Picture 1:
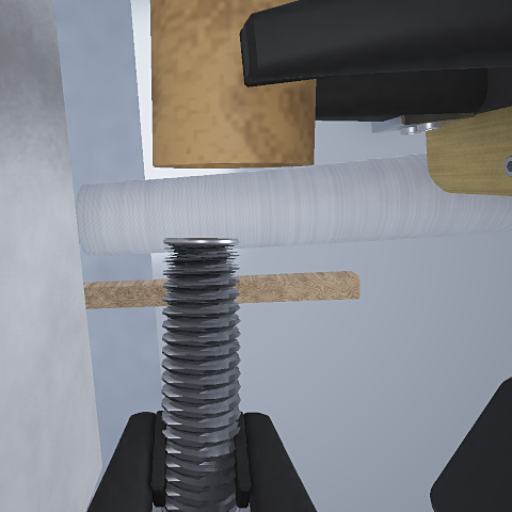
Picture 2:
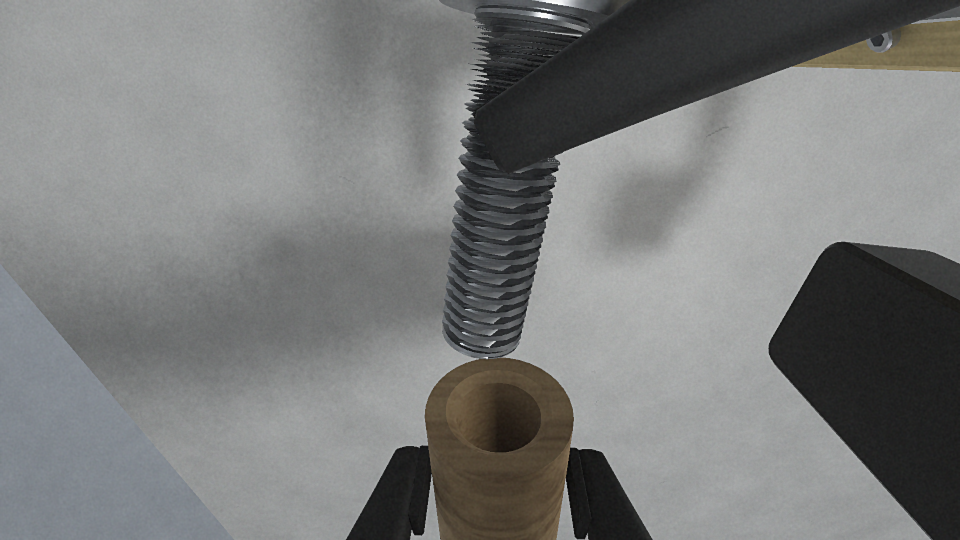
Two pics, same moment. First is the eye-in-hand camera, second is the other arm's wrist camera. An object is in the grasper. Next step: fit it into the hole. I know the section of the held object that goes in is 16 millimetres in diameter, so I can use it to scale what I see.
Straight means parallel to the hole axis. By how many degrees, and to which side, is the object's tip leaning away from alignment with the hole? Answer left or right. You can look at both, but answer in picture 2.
8 degrees, left

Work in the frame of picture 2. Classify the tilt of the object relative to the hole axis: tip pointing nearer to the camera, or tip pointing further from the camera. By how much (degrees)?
Nearer, 1°

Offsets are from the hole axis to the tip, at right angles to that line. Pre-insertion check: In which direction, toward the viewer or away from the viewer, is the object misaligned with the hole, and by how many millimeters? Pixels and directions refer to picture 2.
Away from the viewer, 5.7 mm

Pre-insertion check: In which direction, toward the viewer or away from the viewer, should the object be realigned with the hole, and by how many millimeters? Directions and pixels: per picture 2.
Toward the viewer, 5.7 mm
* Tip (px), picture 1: (201, 238)
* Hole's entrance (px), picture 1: (231, 166)
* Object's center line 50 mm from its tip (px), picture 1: (200, 492)
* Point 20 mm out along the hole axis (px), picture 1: (230, 270)
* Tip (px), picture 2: (480, 333)
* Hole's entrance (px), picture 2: (498, 407)
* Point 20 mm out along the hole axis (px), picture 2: (499, 328)
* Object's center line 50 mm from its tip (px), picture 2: (528, 41)
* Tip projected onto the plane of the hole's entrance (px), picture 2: (482, 386)
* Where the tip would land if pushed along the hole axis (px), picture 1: (200, 167)
